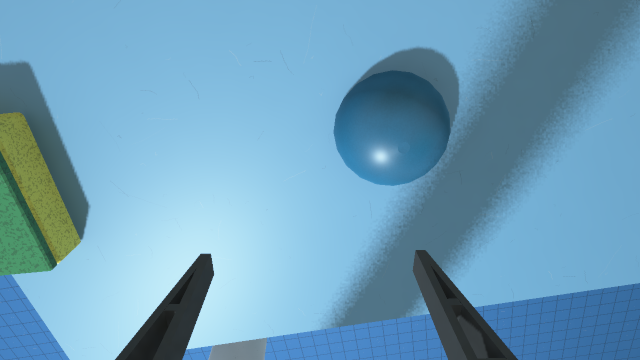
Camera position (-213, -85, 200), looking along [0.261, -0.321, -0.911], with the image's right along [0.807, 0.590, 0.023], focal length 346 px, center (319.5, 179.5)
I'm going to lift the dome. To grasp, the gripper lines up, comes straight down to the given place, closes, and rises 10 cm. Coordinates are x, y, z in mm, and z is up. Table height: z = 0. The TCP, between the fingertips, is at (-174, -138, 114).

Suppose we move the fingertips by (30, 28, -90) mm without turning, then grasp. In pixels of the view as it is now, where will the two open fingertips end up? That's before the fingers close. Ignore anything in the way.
(330, 148) and (443, 147)

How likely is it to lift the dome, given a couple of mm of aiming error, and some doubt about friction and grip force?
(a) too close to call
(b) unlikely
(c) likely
b

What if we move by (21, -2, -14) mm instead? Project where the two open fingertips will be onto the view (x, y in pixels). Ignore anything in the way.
(271, 270) and (442, 267)

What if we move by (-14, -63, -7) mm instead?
(99, 347) and (266, 344)

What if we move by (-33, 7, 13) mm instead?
(87, 212) and (347, 208)

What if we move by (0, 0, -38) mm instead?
(237, 204) and (388, 202)

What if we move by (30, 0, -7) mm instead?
(295, 292) and (472, 288)

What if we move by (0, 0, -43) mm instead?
(239, 198) and (386, 196)

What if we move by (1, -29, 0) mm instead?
(173, 324) and (357, 321)
